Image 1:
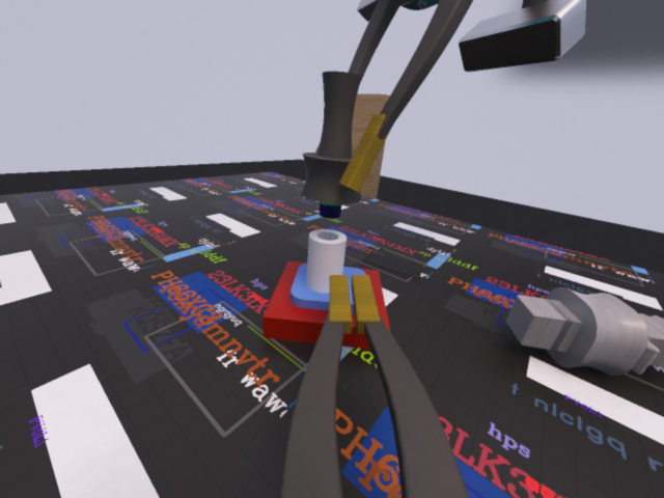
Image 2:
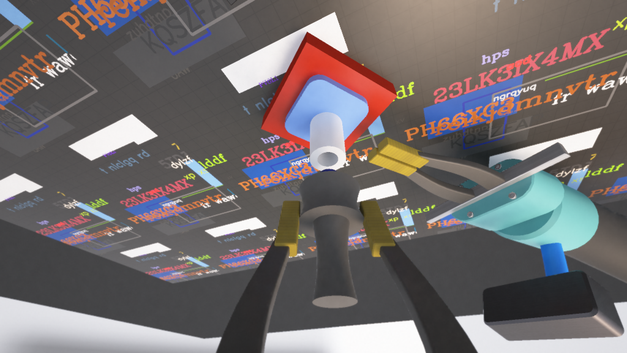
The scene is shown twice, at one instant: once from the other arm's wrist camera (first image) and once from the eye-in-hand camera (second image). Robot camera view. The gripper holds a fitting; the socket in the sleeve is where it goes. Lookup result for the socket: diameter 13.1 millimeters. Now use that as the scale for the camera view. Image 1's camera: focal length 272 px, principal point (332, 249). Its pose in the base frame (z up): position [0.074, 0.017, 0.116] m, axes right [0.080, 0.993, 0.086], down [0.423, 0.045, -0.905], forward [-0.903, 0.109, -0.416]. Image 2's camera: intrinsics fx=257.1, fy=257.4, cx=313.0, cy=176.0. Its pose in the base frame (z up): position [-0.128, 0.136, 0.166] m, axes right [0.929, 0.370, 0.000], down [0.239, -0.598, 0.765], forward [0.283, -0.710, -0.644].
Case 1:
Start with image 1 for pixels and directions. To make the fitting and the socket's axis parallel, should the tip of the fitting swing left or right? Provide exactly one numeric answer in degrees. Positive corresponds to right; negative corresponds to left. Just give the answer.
0
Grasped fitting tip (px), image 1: (329, 215)
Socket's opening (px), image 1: (327, 236)
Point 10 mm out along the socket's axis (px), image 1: (329, 220)
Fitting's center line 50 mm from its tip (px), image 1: (338, 120)
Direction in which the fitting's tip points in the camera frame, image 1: [-0.09, 0.91, 0.42]
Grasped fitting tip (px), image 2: (328, 175)
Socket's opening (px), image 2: (327, 159)
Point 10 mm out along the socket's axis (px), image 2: (328, 171)
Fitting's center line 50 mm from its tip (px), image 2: (332, 257)
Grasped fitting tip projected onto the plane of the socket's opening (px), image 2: (327, 159)
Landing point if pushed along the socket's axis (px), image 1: (327, 236)
